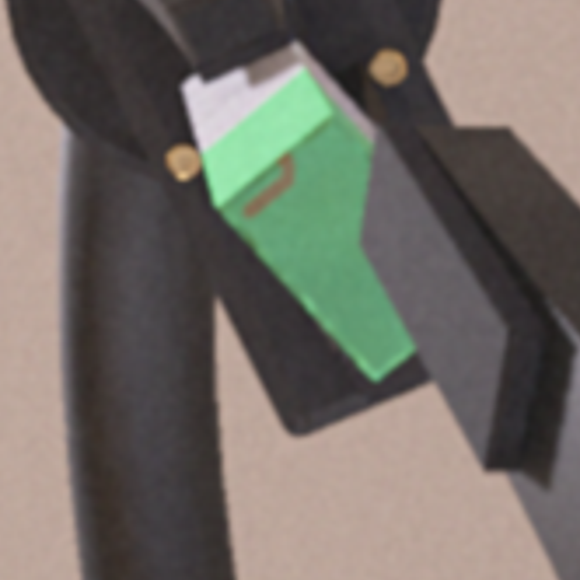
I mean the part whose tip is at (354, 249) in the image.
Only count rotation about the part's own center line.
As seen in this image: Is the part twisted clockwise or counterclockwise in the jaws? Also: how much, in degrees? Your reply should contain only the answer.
counterclockwise, 15°
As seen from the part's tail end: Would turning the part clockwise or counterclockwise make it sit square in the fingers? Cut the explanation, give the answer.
counterclockwise
